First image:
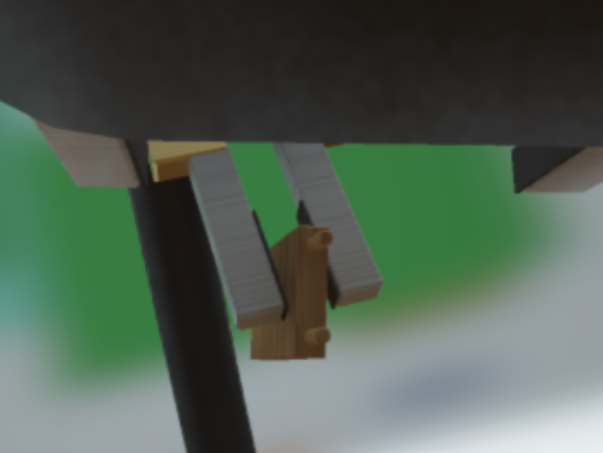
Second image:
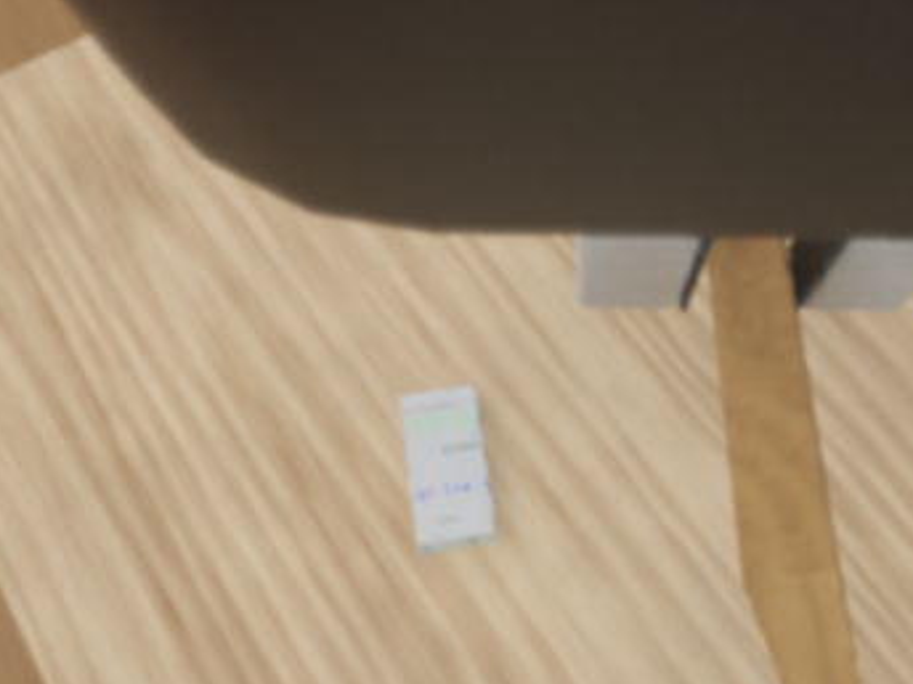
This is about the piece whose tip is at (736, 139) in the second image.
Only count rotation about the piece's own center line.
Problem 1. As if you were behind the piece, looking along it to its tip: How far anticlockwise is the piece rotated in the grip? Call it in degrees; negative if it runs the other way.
+17
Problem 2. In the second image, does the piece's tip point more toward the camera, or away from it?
Away
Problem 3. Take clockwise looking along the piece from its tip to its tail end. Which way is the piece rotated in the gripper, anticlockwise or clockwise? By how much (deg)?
17° clockwise
